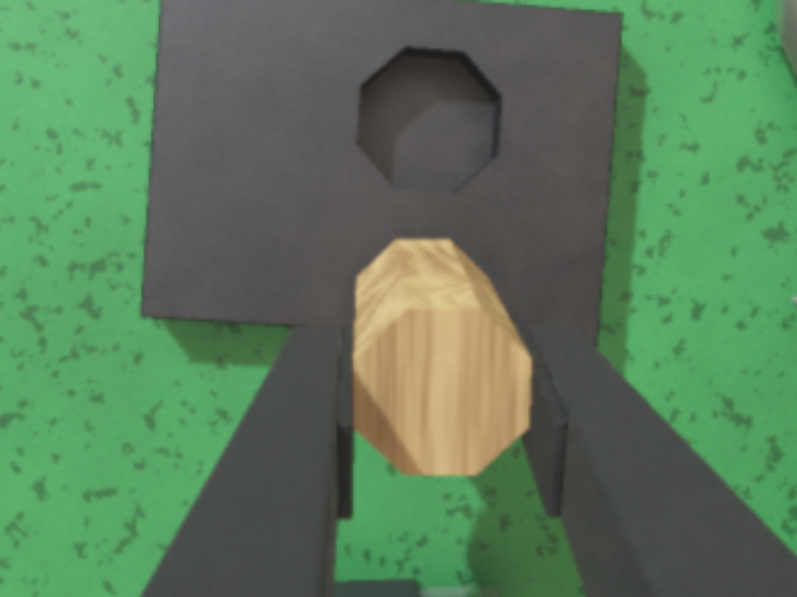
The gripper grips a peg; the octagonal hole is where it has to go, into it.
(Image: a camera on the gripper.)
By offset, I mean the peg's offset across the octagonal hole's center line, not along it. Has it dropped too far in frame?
Yes
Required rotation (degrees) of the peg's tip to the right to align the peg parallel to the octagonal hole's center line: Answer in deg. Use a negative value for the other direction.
-1
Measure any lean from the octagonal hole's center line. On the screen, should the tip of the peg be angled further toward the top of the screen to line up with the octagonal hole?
No
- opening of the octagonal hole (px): (429, 120)
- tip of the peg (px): (422, 303)
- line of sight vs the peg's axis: 17°
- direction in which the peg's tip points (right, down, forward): [-0.04, -0.22, 0.98]
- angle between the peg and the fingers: 6°
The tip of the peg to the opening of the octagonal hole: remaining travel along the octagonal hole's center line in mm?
Hard to tell from nearly end-on: about 0 to 9 mm. A look from the side would help.
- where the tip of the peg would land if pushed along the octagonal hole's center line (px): (420, 302)
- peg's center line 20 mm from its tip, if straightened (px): (432, 315)
